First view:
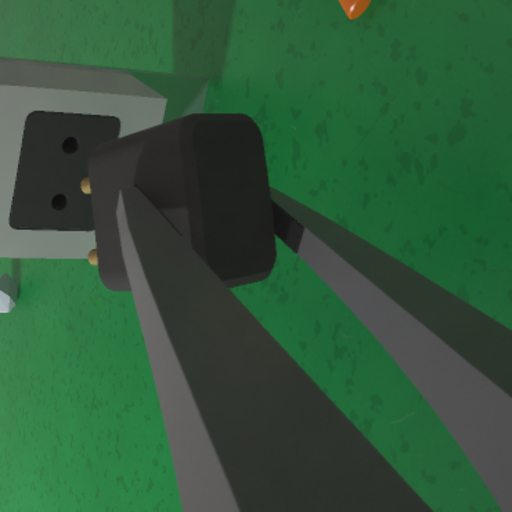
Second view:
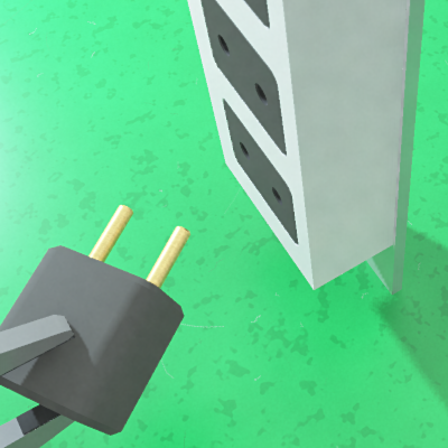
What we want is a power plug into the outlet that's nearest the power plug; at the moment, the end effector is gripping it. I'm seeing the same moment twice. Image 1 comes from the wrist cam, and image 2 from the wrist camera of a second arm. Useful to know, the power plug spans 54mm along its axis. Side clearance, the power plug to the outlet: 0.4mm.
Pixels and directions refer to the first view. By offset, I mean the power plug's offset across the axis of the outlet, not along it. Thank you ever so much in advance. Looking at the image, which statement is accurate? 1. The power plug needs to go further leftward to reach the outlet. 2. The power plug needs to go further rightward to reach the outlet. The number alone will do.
2
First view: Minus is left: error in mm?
-3 mm
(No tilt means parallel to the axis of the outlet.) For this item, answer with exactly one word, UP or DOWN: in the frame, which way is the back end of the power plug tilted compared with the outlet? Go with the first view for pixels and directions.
UP
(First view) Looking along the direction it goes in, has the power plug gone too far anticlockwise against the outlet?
Yes
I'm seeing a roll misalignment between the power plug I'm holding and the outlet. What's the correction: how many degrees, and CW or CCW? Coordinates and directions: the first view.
4° CW
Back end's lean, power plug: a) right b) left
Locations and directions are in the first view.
a
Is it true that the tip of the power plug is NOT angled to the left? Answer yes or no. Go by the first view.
no
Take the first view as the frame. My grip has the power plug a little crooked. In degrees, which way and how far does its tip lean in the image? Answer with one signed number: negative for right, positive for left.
13°
